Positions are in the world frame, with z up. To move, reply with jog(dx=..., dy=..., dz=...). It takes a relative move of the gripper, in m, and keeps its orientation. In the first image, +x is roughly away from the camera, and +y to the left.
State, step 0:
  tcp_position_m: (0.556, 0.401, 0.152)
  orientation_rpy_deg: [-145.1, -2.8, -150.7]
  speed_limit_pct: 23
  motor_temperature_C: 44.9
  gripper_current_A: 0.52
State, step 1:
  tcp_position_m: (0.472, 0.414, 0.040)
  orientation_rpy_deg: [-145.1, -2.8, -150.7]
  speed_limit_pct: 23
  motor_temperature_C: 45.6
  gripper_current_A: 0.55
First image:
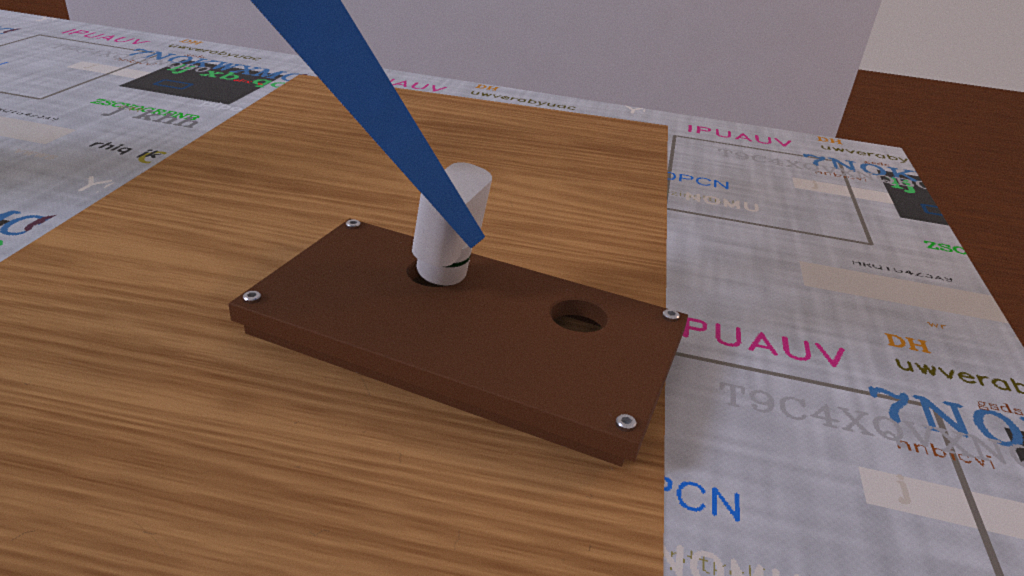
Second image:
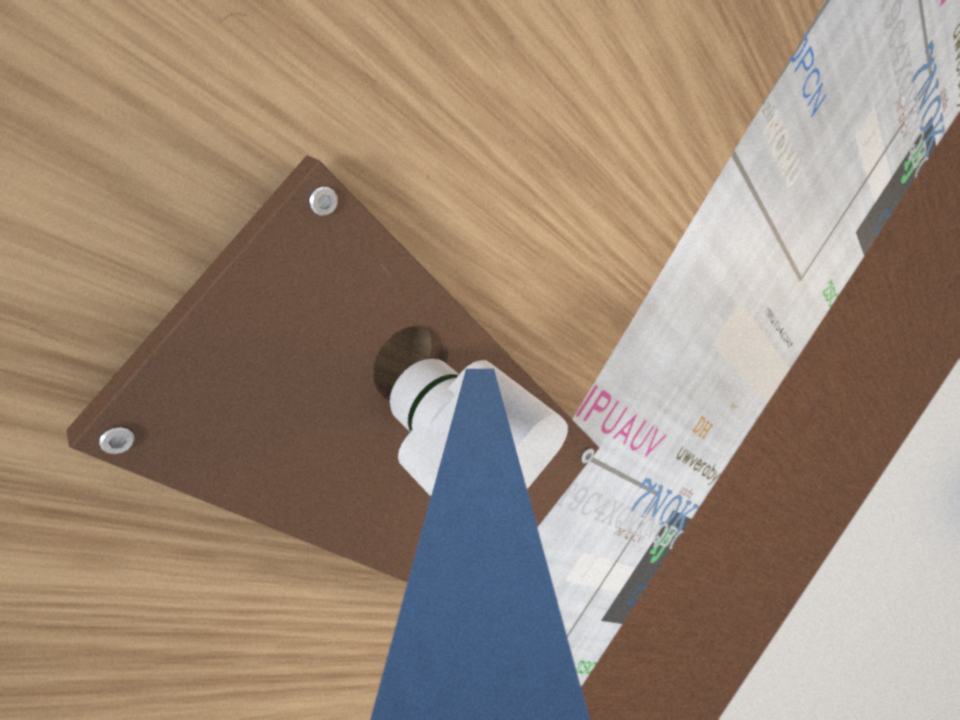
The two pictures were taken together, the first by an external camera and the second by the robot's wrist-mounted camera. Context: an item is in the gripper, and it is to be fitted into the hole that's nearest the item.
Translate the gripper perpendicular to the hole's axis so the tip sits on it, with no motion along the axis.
jog(dx=0.005, dy=0.003, dz=0.000)
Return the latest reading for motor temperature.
45.6 C
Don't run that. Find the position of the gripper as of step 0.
(0.556, 0.401, 0.152)
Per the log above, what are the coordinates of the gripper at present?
(0.472, 0.414, 0.040)
